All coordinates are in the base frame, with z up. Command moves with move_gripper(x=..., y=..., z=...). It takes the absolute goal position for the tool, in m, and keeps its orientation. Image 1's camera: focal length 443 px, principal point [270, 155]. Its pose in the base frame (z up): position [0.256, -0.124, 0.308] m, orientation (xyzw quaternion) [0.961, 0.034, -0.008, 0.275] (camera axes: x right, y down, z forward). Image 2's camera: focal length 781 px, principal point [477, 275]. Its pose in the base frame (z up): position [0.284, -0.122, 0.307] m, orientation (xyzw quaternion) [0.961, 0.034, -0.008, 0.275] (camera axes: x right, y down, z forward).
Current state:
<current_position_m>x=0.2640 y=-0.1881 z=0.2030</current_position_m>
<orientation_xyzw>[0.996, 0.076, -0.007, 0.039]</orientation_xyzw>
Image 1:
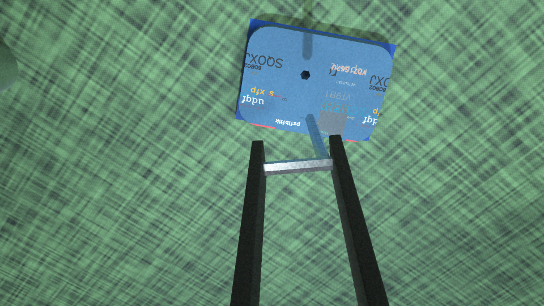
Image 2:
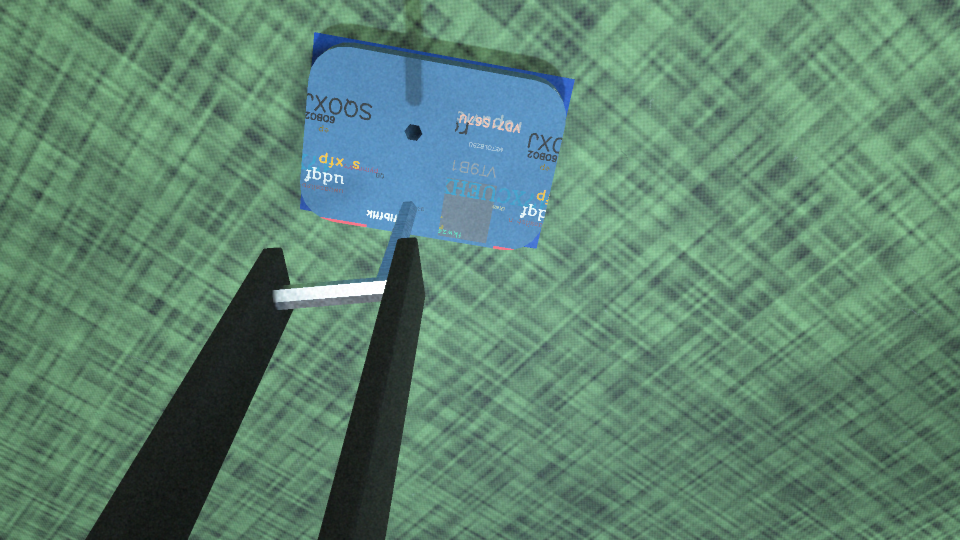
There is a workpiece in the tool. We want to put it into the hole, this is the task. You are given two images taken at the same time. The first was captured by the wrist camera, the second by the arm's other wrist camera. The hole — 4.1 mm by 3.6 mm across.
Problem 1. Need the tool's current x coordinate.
0.2640
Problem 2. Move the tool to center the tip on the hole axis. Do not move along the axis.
move_gripper(x=0.2626, y=-0.1787, z=0.2019)
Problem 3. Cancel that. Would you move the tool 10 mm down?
move_gripper(x=0.2640, y=-0.1881, z=0.1930)
